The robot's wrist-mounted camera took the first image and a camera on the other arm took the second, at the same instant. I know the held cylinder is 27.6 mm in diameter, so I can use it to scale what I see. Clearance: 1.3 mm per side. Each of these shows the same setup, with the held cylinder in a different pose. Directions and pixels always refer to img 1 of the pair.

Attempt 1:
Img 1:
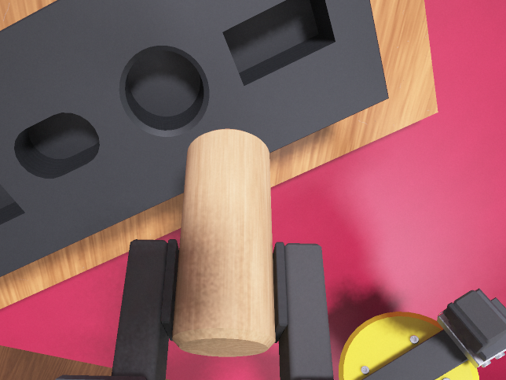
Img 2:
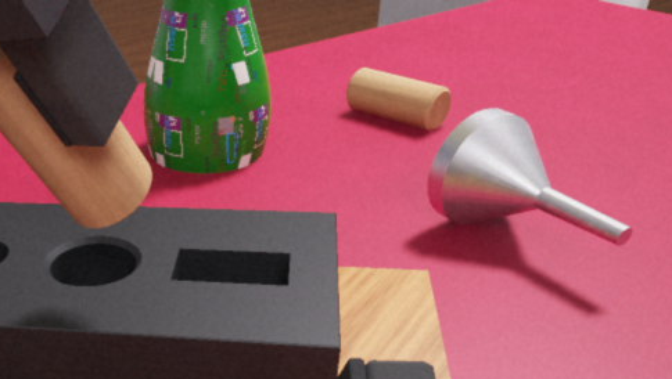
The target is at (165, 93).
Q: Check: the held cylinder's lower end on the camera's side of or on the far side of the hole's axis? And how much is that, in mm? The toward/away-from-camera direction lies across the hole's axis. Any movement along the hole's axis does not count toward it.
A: Far side, 14.0 mm
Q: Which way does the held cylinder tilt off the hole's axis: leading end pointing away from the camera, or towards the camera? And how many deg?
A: Towards, 28 degrees
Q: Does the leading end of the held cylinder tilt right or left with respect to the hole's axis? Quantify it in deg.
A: Right, 12 degrees
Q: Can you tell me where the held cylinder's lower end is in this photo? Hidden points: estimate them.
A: (228, 152)
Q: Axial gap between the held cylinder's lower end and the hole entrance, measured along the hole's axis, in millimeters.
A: 34.2 mm

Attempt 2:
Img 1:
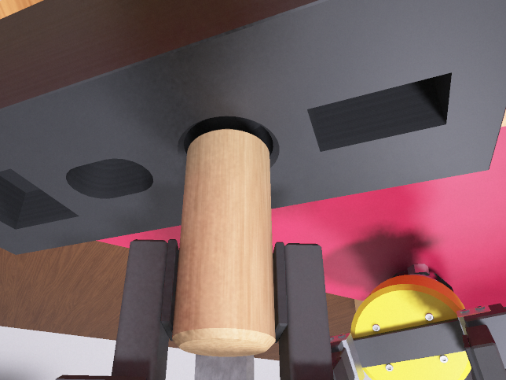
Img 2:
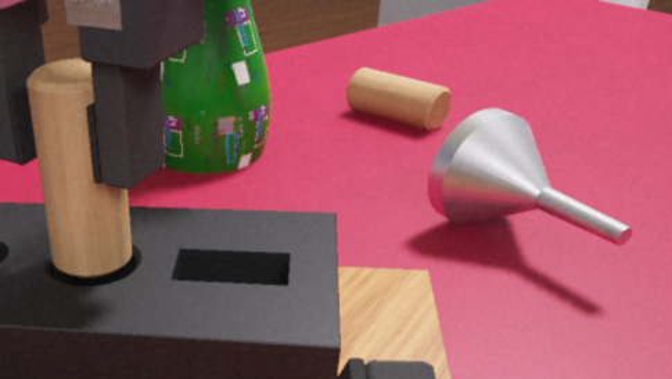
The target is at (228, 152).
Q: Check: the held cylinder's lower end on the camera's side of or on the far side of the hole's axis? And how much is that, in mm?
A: 0.0 mm
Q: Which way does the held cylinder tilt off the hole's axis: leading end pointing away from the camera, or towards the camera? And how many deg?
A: 0 degrees
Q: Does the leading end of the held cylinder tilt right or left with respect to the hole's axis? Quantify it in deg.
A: 0 degrees
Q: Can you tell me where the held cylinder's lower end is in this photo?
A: (228, 152)
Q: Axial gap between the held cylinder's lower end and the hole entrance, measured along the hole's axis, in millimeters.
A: 0.1 mm

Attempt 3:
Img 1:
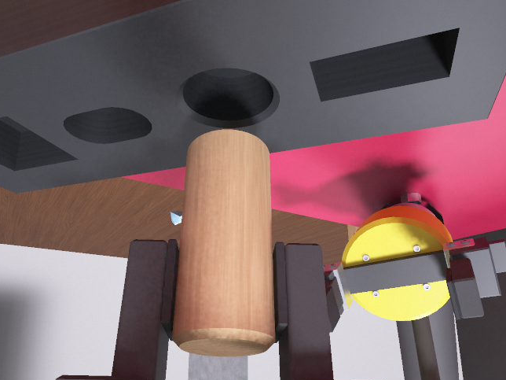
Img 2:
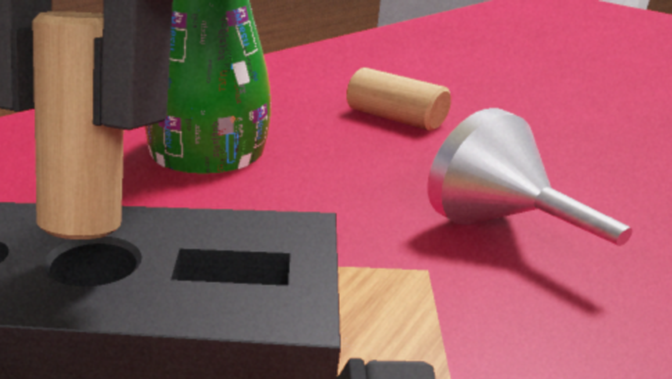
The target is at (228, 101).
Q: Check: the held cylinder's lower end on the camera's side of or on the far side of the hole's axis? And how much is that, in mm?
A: Far side, 5.9 mm
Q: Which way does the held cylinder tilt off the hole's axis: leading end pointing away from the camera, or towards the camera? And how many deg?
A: Away, 12 degrees
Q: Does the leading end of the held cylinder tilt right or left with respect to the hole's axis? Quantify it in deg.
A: Right, 1 degree
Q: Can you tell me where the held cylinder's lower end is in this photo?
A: (228, 152)
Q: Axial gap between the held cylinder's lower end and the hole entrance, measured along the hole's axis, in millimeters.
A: 15.6 mm

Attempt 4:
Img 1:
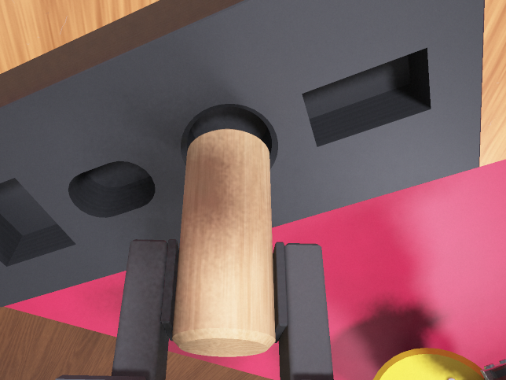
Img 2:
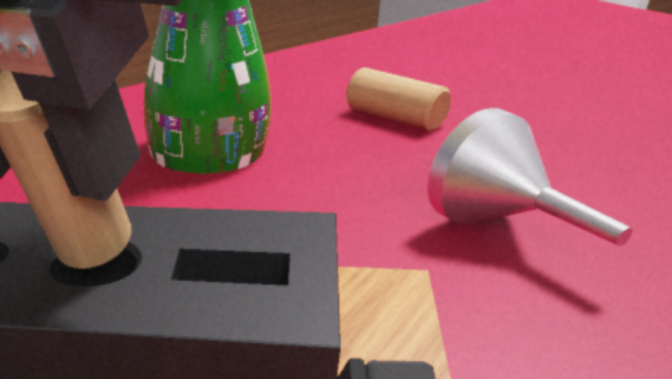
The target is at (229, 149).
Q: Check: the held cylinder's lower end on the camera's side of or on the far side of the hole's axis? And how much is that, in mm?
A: Camera's side, 2.6 mm
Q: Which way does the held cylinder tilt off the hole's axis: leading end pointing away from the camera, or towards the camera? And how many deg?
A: Towards, 20 degrees
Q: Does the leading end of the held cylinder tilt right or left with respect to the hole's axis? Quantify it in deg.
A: Right, 2 degrees
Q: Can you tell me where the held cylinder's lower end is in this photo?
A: (228, 152)
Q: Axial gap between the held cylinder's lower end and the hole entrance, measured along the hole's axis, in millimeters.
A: 5.9 mm

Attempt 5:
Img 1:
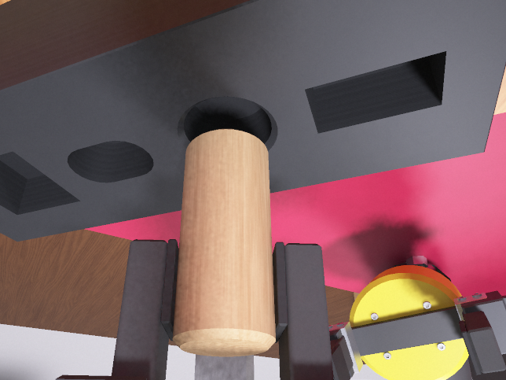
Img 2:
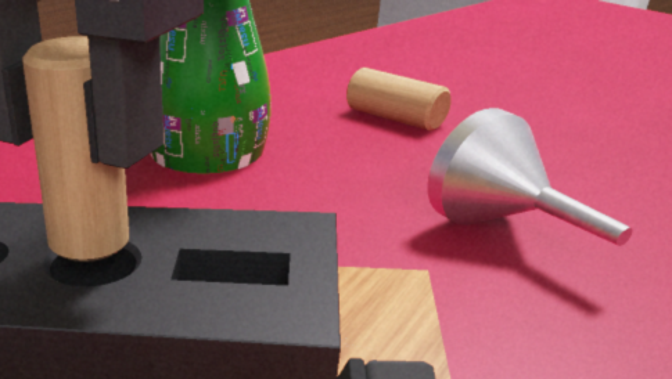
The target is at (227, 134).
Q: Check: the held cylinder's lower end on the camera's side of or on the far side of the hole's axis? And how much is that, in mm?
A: Far side, 0.9 mm
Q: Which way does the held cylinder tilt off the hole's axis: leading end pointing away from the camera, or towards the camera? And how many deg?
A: 0 degrees
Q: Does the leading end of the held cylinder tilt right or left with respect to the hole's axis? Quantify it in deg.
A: Left, 1 degree
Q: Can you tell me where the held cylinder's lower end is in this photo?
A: (227, 152)
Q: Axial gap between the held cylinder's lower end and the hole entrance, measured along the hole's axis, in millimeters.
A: 7.1 mm
